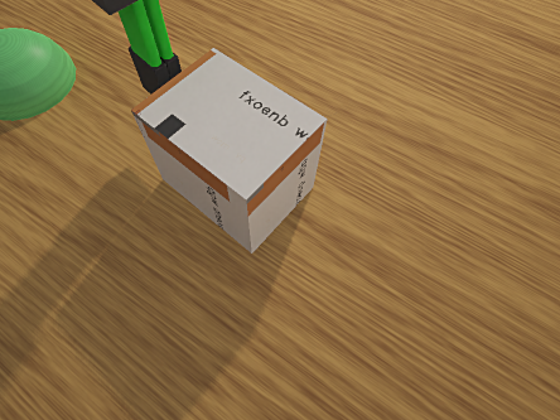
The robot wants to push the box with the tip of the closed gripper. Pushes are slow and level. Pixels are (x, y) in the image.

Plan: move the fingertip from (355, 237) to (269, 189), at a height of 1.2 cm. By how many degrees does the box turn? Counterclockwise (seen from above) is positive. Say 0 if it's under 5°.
0

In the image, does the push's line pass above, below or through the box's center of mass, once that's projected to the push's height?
Through it

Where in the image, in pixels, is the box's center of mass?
(233, 153)

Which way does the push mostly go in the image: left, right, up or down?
left
